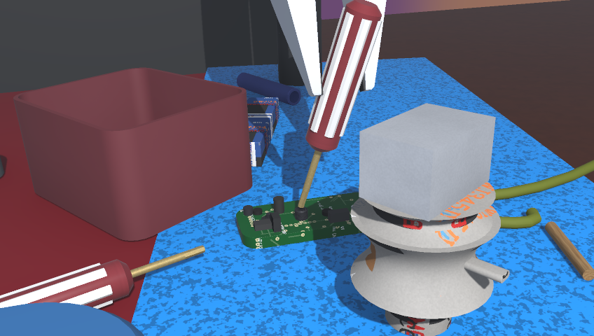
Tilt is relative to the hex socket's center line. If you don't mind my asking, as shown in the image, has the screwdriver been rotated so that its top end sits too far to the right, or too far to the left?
Its top end sits 17° too far to the right.

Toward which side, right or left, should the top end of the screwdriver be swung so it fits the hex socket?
left

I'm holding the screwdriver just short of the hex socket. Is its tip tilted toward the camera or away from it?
Away from the camera.

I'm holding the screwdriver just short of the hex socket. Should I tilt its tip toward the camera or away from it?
Toward the camera.
